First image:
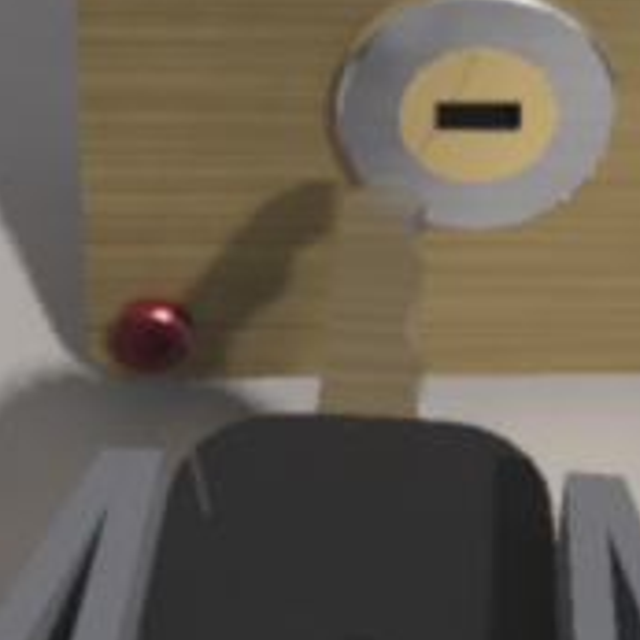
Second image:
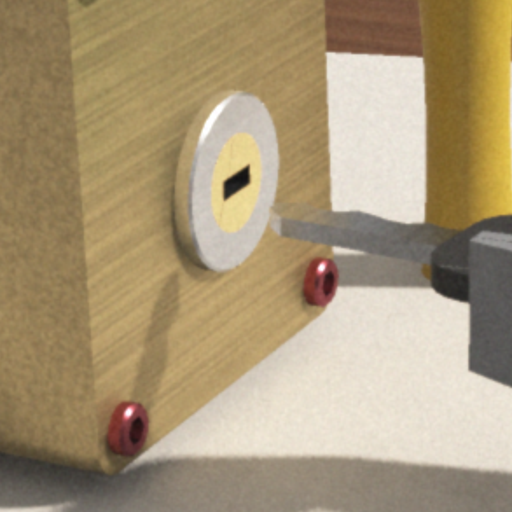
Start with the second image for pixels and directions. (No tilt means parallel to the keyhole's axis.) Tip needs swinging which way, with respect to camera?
Toward the camera.
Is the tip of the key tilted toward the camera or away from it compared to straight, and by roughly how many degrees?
Away from the camera, 3°
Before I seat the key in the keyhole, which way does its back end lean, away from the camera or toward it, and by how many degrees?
Toward the camera, by 3 degrees.
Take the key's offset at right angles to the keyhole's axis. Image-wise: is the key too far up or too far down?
Too far down
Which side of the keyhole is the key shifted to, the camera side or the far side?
The camera side, 6.3 mm.
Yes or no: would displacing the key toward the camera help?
No
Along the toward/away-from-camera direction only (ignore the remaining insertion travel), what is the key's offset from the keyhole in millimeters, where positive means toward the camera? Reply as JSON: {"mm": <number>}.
{"mm": 6.3}
